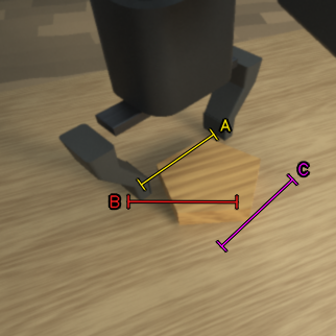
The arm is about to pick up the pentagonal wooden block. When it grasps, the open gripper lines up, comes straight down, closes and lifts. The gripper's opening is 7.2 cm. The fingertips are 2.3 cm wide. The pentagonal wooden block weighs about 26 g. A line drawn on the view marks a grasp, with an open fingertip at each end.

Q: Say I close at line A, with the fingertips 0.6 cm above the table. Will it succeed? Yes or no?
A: Yes
